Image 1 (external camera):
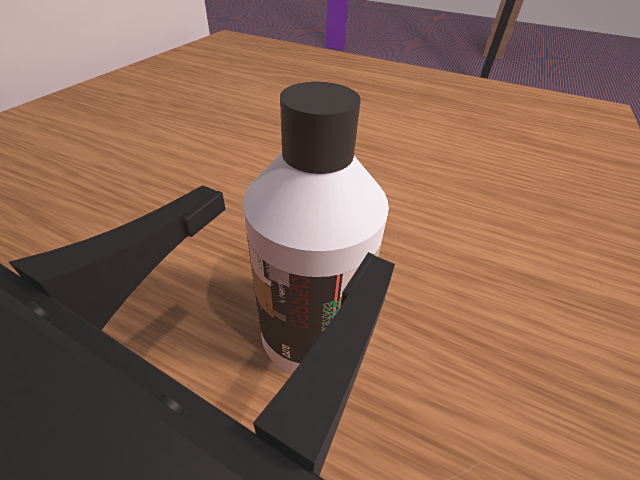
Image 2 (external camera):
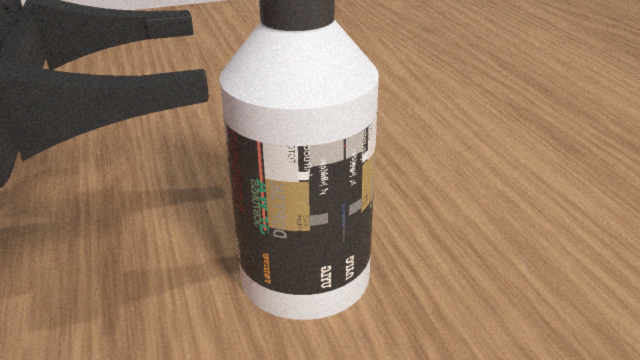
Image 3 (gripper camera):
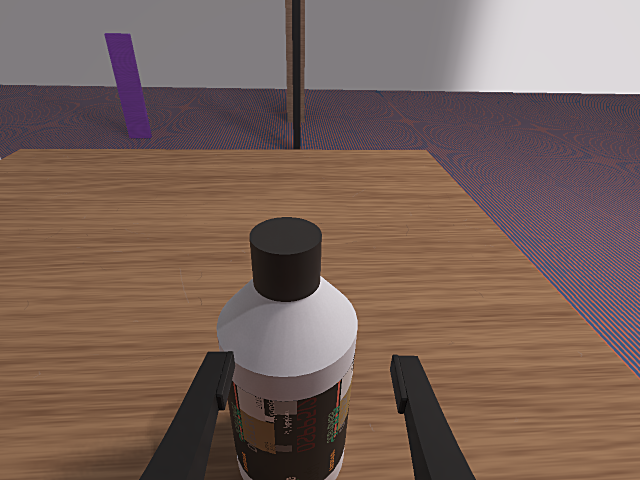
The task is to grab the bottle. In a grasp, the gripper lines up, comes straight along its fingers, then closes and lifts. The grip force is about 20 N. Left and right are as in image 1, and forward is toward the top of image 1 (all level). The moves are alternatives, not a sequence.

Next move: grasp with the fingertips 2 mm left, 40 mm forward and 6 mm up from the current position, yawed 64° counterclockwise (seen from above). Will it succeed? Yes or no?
Yes

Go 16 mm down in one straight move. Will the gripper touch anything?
No.

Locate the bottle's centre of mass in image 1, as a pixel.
(313, 265)

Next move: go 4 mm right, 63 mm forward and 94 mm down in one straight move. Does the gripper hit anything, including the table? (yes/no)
yes
